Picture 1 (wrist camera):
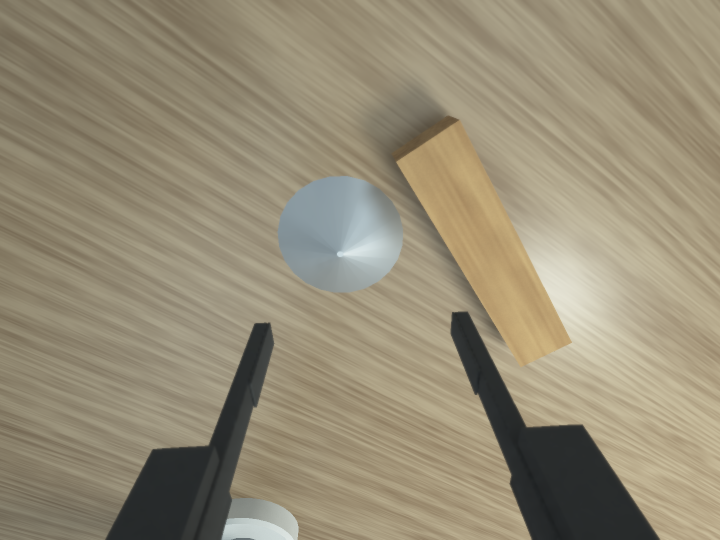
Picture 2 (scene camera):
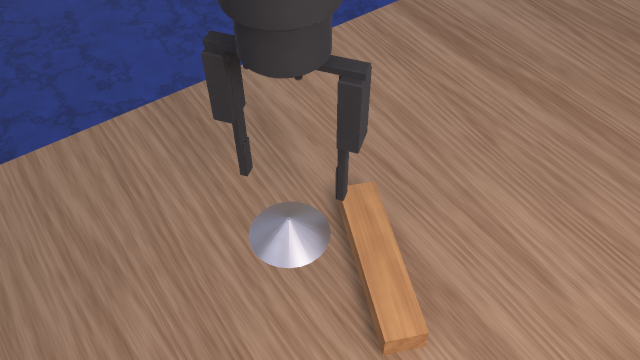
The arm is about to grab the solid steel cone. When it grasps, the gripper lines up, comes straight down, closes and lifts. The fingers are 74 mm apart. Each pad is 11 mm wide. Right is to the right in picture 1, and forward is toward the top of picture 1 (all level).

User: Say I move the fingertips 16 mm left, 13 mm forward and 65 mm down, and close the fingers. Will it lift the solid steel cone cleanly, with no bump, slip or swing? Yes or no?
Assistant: No

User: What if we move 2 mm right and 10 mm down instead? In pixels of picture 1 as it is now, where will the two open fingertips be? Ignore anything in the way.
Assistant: [281, 319] and [450, 309]

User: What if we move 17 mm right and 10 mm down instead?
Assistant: [316, 318] and [484, 308]

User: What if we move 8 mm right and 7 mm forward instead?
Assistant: [289, 318] and [471, 307]

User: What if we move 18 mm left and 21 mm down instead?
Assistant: [241, 306] and [401, 297]

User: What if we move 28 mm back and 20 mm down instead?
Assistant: [285, 354] and [435, 346]

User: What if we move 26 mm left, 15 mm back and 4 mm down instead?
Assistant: [218, 355] and [387, 346]

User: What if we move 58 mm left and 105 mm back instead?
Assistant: [182, 495] and [321, 487]

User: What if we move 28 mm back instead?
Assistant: [278, 384] and [444, 374]
